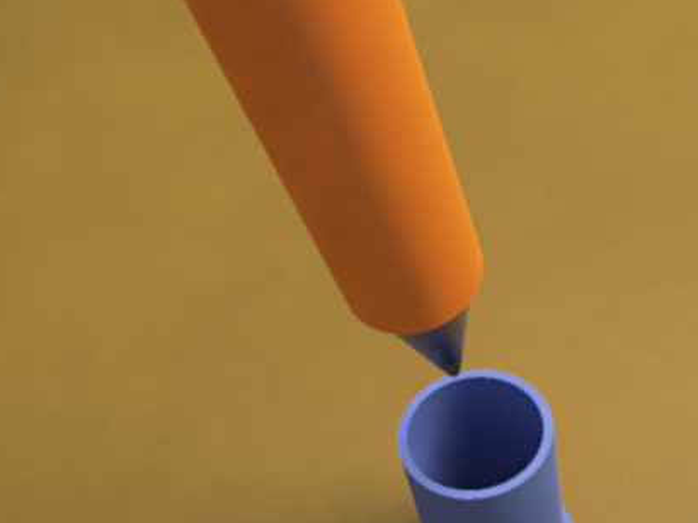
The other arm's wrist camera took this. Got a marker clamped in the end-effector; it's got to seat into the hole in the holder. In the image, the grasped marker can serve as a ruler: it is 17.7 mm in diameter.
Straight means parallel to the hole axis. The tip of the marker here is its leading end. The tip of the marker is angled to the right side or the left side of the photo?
It is angled to the right side.
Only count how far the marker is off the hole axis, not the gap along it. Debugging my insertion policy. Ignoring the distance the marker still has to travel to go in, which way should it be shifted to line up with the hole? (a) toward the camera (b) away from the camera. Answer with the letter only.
a
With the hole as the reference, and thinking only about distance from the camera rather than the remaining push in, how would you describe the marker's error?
Further from the camera than the target
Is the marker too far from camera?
Yes
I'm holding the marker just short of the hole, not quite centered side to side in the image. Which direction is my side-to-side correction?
Rightward.
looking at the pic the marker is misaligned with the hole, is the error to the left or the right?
to the left
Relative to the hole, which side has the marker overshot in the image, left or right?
Left
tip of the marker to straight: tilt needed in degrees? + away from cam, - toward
-6°
